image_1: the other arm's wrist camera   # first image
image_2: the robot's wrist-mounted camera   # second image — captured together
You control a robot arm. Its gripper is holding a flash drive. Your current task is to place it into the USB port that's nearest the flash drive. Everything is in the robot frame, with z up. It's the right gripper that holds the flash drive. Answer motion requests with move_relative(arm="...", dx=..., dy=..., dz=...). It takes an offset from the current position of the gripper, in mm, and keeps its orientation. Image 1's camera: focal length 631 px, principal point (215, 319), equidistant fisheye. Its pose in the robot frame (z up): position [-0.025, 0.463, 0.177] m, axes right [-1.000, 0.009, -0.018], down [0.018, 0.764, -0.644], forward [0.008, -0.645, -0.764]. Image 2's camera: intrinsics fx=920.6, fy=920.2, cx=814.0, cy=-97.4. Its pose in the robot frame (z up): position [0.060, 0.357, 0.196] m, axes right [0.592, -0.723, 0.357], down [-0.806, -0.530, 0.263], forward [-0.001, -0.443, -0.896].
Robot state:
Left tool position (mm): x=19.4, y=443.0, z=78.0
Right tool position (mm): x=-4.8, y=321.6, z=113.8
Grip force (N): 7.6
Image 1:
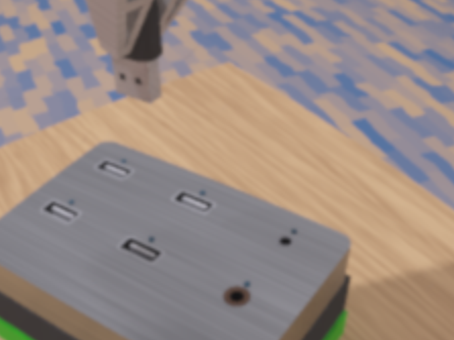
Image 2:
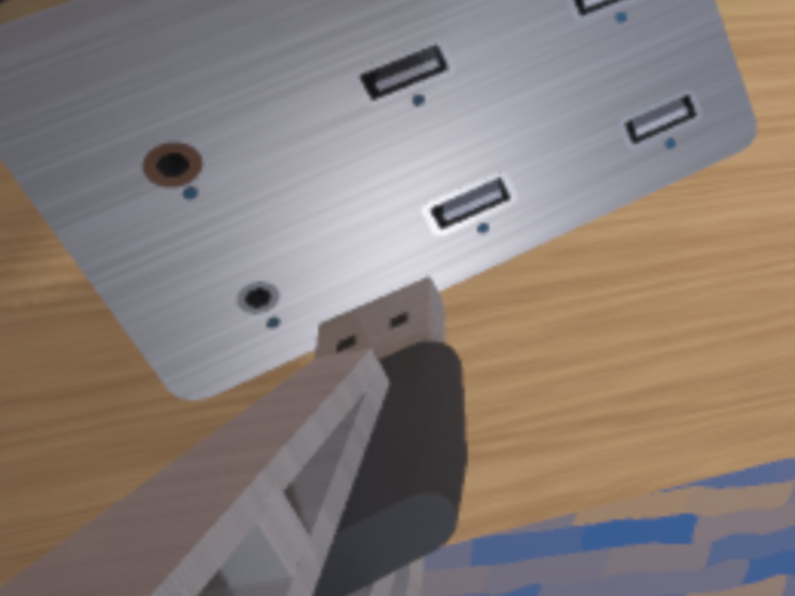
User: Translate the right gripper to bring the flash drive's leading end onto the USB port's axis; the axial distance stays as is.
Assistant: move_relative(arm="right", dx=4.3, dy=2.5, dz=0.0)
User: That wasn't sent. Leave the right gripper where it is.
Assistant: move_relative(arm="right", dx=0.0, dy=0.0, dz=0.0)
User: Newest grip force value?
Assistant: 7.6 N
